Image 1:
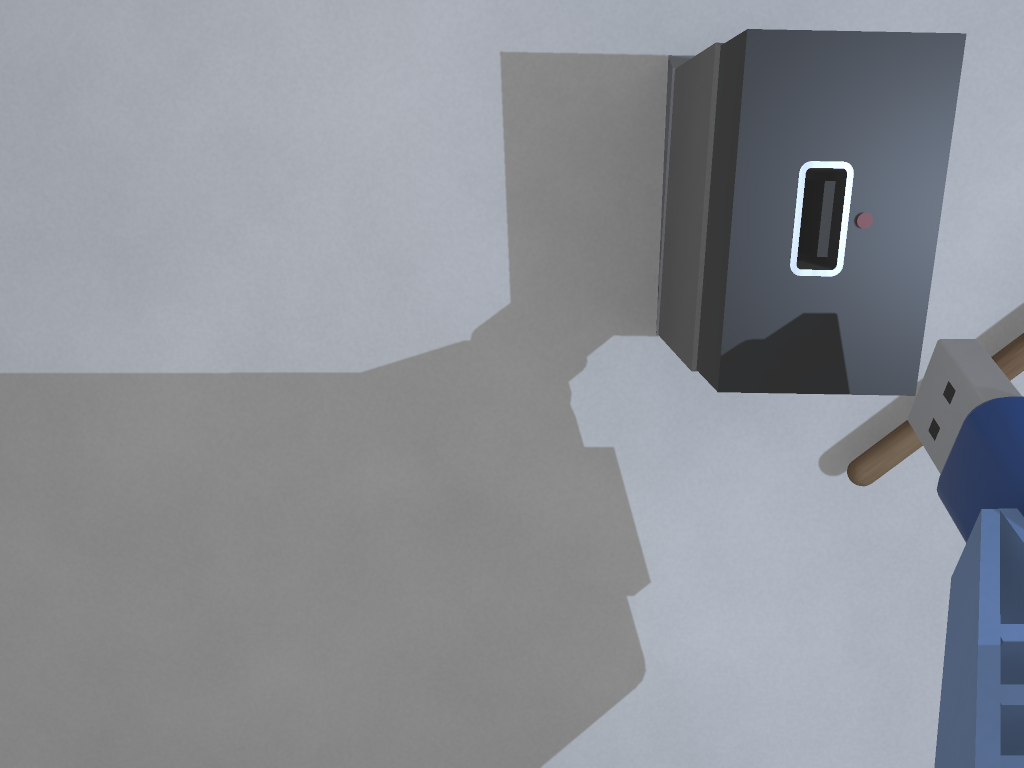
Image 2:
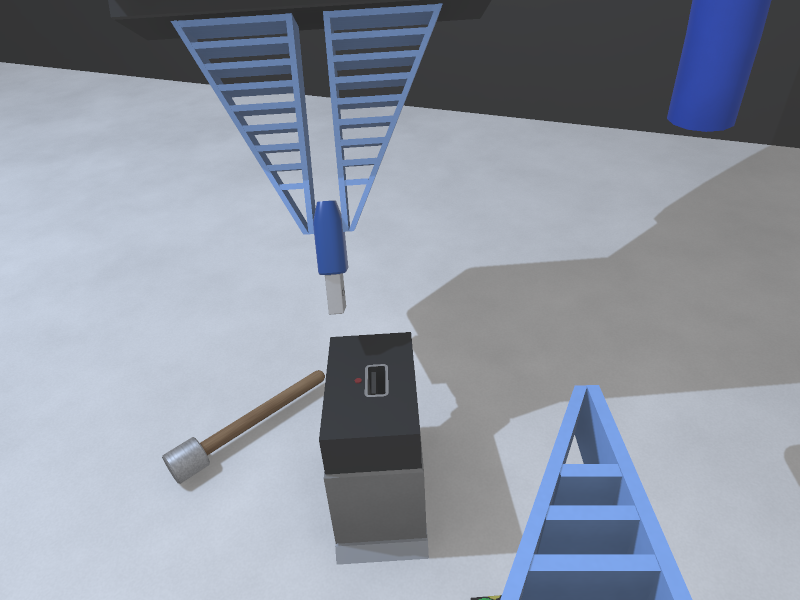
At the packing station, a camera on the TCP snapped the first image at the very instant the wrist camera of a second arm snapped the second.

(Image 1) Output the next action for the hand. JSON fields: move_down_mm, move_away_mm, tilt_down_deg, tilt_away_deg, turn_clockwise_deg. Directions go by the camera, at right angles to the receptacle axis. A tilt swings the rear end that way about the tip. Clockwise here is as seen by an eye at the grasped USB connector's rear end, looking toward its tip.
{"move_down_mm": -13.6, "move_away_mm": -15.4, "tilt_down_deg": -22, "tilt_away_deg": -8, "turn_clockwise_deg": 1}
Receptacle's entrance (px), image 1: (821, 219)
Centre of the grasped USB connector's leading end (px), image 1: (940, 380)
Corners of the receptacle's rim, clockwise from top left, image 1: (806, 167), (847, 168), (836, 270), (795, 269)
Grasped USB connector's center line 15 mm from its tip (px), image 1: (1001, 469)
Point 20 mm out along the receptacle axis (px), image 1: (890, 229)
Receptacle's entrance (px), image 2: (376, 380)
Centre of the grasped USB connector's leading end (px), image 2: (337, 310)
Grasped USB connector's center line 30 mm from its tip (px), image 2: (327, 212)
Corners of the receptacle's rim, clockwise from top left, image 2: (367, 366), (385, 365), (385, 394), (367, 395)
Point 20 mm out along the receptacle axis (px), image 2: (371, 324)
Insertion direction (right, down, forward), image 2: [0.05, 0.84, 0.54]
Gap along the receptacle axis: 13.7 mm
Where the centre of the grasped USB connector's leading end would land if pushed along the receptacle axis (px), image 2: (342, 346)
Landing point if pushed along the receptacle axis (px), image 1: (888, 355)
